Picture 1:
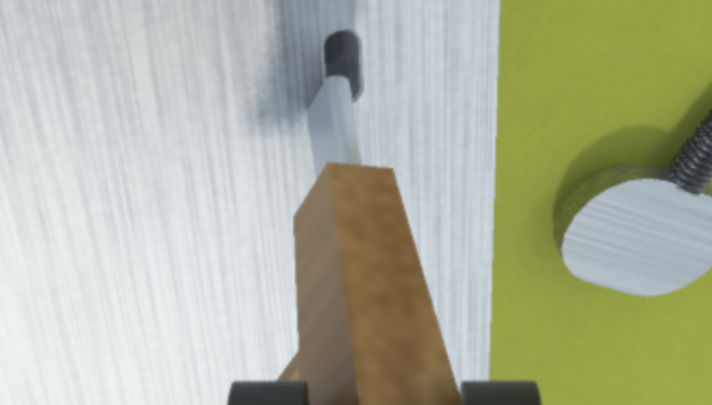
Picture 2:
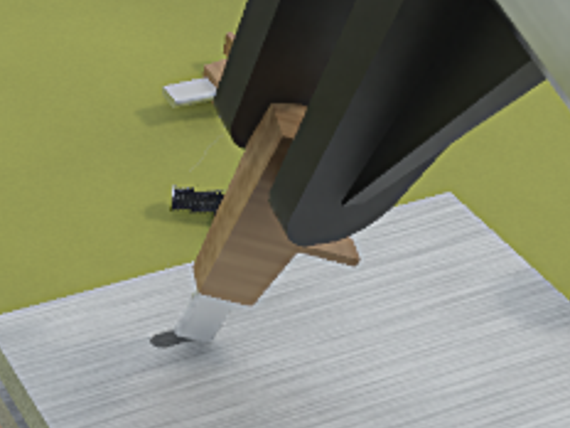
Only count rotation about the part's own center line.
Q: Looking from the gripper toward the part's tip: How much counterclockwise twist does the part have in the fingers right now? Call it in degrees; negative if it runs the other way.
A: -22

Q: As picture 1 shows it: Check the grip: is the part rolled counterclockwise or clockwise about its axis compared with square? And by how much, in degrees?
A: 22° clockwise
